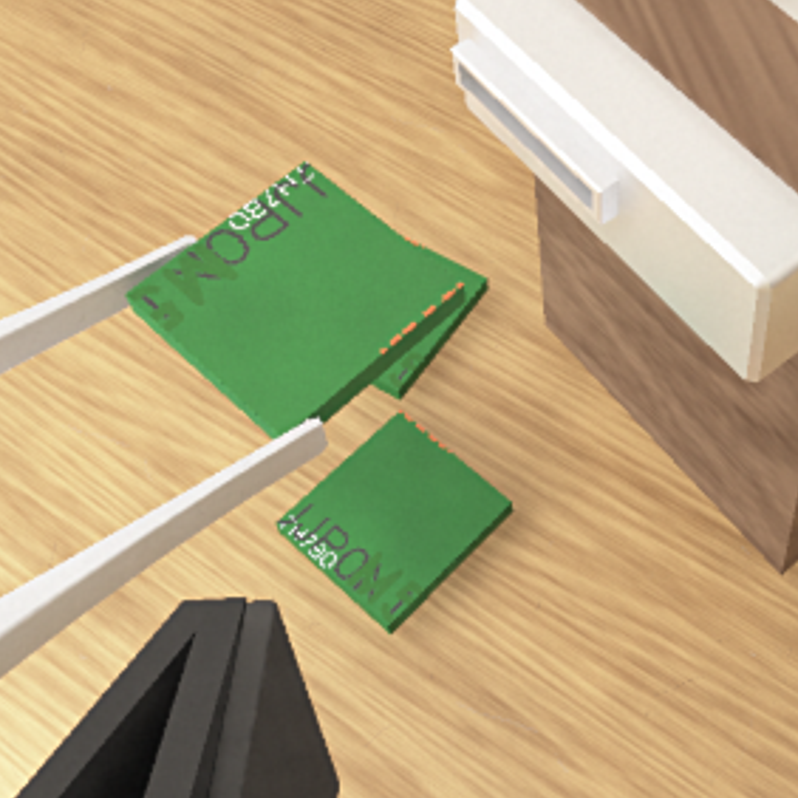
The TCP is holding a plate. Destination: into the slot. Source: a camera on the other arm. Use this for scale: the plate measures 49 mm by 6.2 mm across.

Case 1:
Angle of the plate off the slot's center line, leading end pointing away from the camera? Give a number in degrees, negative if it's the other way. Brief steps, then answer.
If it were straight, the plate would be seen about 75° from end-on
It's seen about 71° from end-on
Its tail end leans 75 - 71 = 4° nearer to the camera, so its leading end points further from the camera
Answer: 4

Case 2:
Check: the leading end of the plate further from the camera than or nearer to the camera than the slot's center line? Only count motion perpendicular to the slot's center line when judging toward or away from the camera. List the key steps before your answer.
Leading end at (384, 228), slot at (523, 134)
Gap along the axis ≈ 39.2 mm
Pushed straight in, it lands at (532, 140)
Its miss has a component of 4.9 px nearer to the camera
Scale that way ≈ 1.63 px/mm
Offset = 4.9 / 1.63 = 3.0 mm
Answer: nearer

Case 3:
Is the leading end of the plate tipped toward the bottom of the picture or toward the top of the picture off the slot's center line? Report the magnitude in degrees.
up, 7°
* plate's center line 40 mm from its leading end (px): (233, 349)
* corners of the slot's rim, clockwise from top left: (457, 61), (592, 191), (593, 212), (460, 82)
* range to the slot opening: 32.3 cm
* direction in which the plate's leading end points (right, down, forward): [0.66, -0.58, 0.48]
